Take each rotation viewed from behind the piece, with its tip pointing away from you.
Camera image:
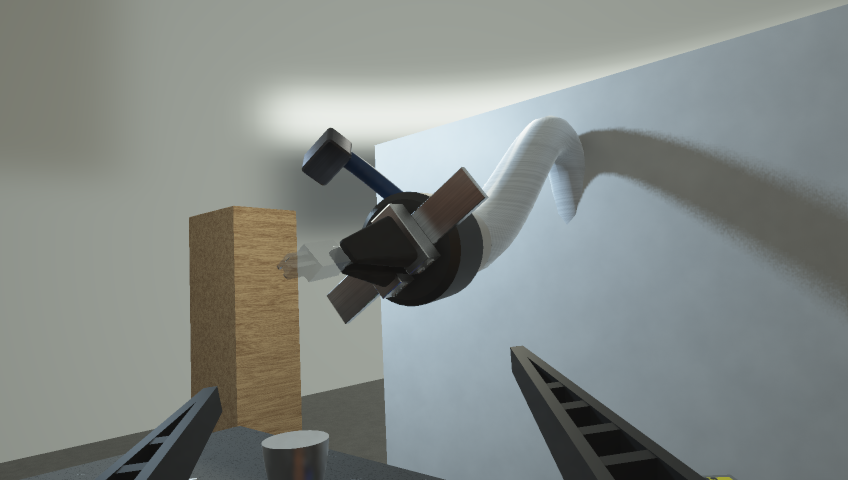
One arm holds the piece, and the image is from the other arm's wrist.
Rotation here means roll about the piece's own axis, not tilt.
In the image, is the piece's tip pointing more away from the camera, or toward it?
toward
